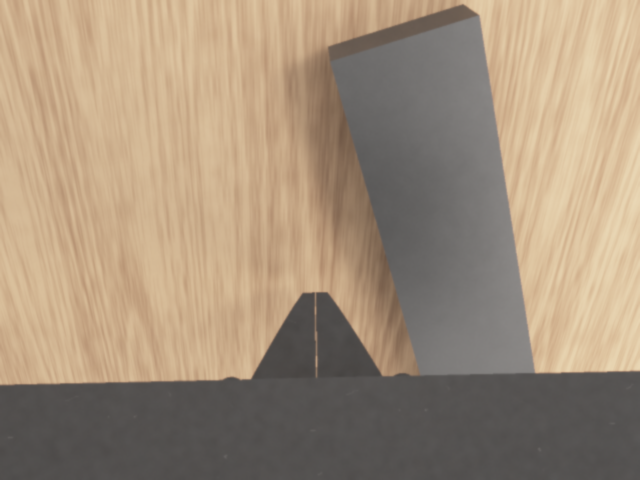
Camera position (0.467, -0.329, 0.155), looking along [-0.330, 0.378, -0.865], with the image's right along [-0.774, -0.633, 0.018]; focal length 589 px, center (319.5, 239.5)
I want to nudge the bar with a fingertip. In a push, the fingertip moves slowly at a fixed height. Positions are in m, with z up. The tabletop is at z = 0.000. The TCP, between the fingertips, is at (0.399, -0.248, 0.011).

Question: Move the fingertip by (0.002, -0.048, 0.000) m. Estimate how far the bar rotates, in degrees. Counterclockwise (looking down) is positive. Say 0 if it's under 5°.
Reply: -17

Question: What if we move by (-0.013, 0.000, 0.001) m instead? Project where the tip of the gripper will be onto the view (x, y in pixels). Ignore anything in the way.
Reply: (348, 326)
